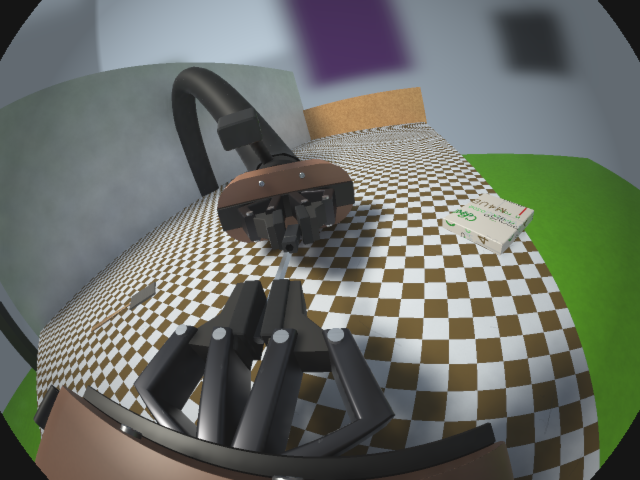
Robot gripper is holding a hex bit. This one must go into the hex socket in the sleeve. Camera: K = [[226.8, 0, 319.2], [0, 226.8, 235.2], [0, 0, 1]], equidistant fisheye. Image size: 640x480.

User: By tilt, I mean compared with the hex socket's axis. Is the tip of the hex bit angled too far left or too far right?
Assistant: Too far right

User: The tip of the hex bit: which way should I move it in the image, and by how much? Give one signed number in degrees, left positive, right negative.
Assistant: 3°

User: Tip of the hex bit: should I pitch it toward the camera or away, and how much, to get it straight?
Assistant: Away, 4°

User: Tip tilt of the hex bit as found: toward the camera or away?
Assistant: As found, the tip is tilted 4° toward the camera.

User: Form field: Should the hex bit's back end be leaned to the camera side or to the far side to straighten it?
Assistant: The back end should be leaned 4° to the camera side.
